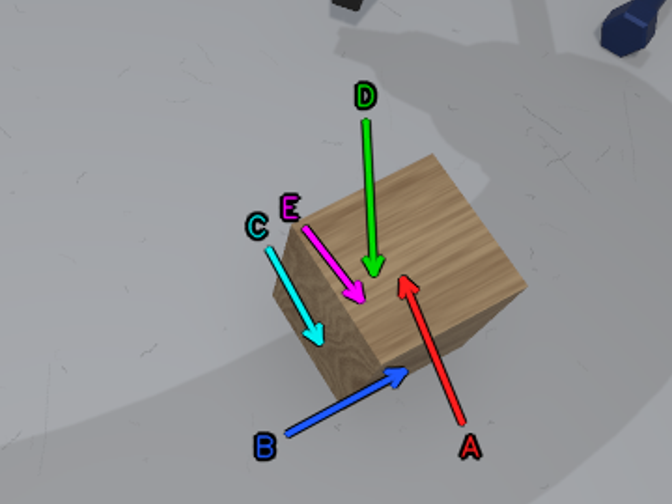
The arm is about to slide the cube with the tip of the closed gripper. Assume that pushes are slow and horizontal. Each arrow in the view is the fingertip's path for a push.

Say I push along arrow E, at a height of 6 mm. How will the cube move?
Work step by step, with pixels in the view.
The push goes from (305, 228) to (360, 299).
In the view, it goes mostly down.
The center of mass is at (384, 291). Projected to the push's height, it's at (369, 314).
The push's line passes through the center of mass.
Pushing down, through the center of mass, slides it with almost no turn.
Answer: It slides along with almost no turn.
